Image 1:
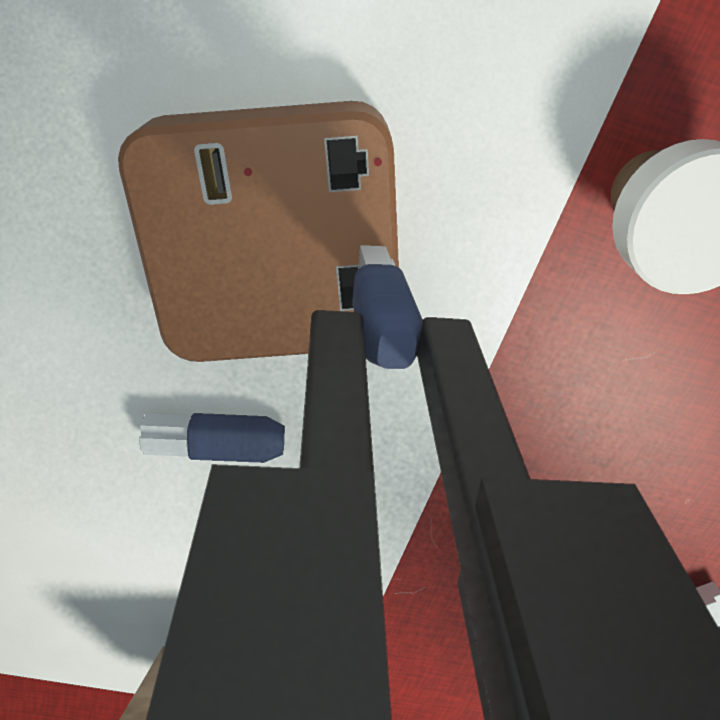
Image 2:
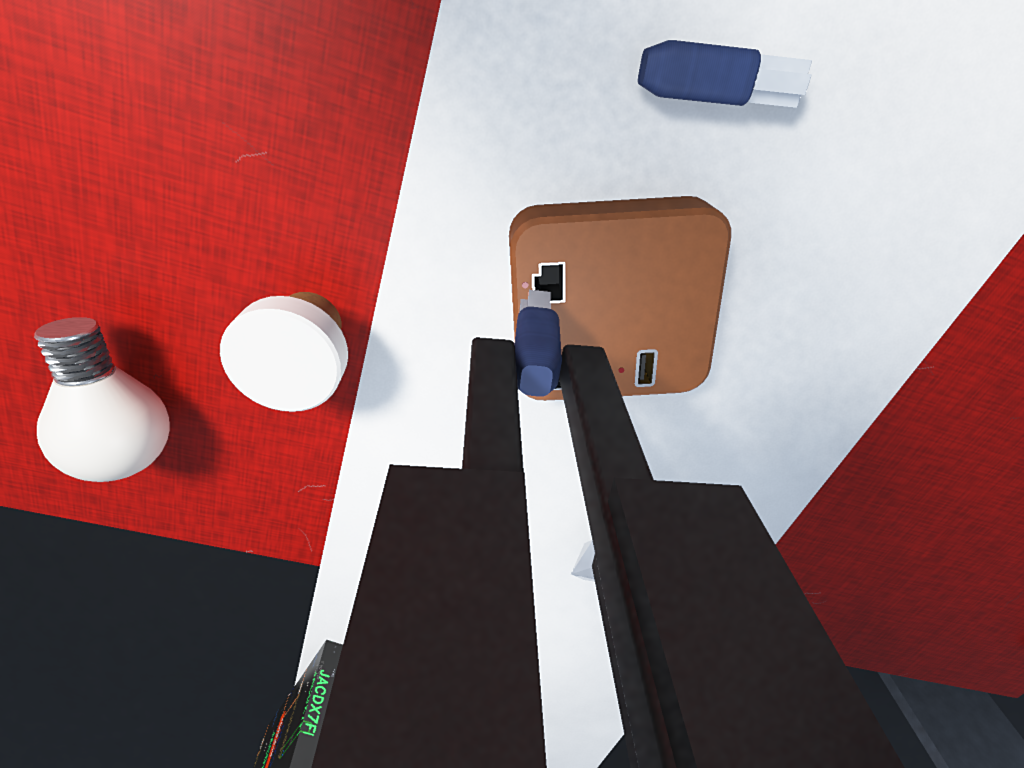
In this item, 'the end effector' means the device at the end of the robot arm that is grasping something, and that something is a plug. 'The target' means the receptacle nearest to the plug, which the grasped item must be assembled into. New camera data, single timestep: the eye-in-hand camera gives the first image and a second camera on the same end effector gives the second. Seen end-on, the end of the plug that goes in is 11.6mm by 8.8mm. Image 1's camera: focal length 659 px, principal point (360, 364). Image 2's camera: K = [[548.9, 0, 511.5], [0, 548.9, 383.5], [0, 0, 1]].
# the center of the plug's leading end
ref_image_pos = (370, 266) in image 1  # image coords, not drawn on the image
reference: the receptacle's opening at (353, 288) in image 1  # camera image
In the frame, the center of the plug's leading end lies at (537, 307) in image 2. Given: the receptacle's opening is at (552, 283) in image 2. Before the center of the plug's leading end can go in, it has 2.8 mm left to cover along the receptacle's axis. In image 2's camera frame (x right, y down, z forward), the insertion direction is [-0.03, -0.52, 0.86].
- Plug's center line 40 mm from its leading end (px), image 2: (536, 370)
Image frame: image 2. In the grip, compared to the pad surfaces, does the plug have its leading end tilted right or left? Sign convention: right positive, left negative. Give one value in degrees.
+4.2
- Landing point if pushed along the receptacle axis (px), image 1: (370, 262)
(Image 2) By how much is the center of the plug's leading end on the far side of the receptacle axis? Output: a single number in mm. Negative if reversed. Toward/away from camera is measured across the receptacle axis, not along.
+6
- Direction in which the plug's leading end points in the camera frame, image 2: [0.05, -0.52, 0.86]
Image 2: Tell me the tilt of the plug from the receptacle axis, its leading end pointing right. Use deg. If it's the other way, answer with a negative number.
+4.2
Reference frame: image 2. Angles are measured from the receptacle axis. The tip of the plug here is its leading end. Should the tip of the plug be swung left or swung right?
It should be swung left.
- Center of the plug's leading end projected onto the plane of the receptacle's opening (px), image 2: (536, 304)
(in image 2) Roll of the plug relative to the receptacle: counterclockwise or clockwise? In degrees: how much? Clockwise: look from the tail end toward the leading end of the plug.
Clockwise, 8.7 degrees
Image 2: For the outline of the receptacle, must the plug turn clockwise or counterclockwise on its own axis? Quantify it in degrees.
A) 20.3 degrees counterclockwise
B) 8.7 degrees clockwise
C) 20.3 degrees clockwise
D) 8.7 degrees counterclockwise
D
